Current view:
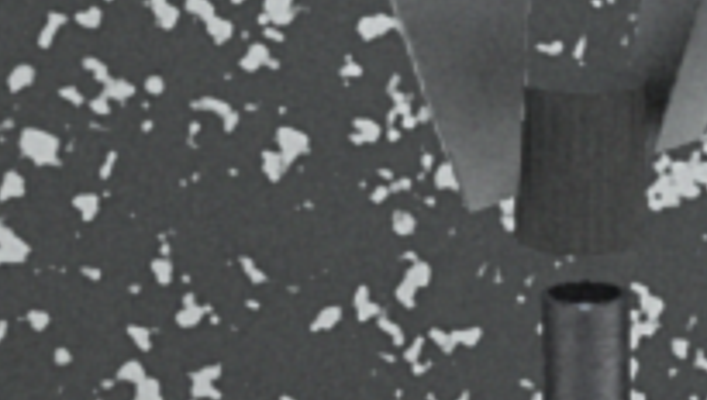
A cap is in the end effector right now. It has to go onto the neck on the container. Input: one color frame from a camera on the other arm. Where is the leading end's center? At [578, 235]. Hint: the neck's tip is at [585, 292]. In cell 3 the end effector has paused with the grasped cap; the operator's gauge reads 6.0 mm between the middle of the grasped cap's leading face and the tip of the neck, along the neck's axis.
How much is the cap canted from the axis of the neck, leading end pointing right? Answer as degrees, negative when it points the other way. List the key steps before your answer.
Leading end at [578, 235]
10 mm back along its center line: [578, 149]
If it were straight, that would be at [577, 148]
The difference has a component of 1.3 px right
At about 8.83 px/mm, that's 1.3 / 8.83 = 0.1 mm
Its back end leans asin(0.1 / 10) = 1° that way, so its leading end points left
=> -1
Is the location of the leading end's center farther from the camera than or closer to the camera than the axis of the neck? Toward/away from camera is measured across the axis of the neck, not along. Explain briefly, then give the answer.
Leading end at [578, 235], neck at [585, 292]
Gap along the axis ≈ 6.0 mm
Pushed straight on, it lands at [579, 285]
Its miss has a component of 6.9 px farther from the camera
Scale that way ≈ 2.44 px/mm
Offset = 6.9 / 2.44 = 2.8 mm
=> Farther
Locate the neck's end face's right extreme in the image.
[630, 292]
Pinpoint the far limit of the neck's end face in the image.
[585, 279]
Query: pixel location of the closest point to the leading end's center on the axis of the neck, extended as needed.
[584, 241]
